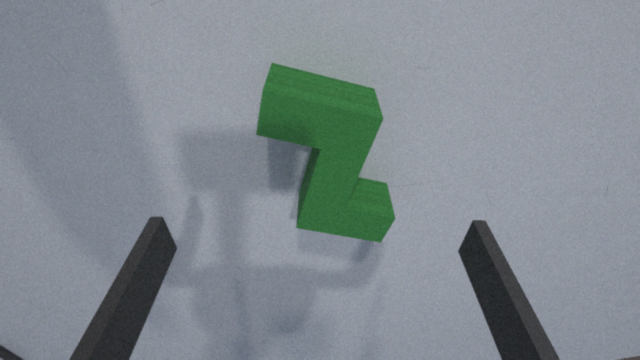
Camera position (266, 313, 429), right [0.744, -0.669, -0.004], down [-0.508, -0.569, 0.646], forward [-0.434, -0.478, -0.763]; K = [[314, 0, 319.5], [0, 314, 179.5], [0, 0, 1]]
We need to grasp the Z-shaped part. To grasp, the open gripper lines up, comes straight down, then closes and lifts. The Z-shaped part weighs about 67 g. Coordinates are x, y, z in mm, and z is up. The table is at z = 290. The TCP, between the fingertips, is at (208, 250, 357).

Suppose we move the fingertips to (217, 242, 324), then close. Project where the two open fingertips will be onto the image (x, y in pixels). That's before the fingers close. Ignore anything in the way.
(227, 173) and (465, 176)

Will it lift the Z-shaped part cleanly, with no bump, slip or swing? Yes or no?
No

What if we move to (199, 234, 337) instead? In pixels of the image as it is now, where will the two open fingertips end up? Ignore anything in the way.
(208, 222) and (443, 225)

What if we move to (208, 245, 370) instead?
(172, 269) and (484, 272)

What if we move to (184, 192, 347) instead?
(258, 293) and (464, 295)

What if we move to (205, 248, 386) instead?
(135, 315) and (491, 318)
